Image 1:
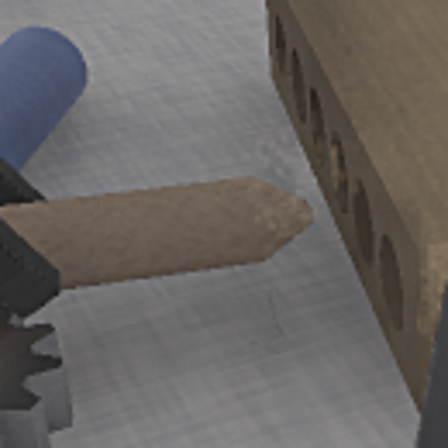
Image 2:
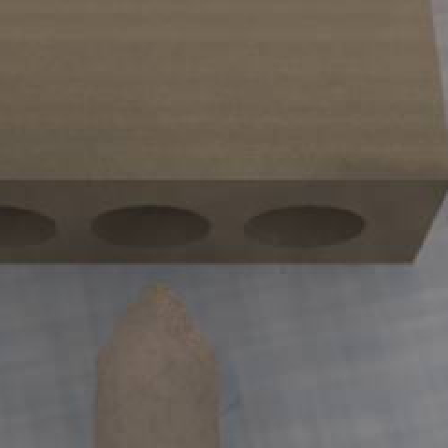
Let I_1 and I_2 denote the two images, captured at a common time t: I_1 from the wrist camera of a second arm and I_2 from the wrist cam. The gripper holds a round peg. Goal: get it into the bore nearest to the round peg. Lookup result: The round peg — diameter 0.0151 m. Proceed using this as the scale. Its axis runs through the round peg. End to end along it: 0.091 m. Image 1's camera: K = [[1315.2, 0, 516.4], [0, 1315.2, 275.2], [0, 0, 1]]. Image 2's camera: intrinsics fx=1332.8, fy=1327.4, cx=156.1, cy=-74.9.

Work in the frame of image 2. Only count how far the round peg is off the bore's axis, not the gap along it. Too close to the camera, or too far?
Too close.
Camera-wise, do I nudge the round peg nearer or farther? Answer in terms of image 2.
farther
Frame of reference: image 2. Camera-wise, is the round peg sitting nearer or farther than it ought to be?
nearer
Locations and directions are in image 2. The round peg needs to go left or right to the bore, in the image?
Left
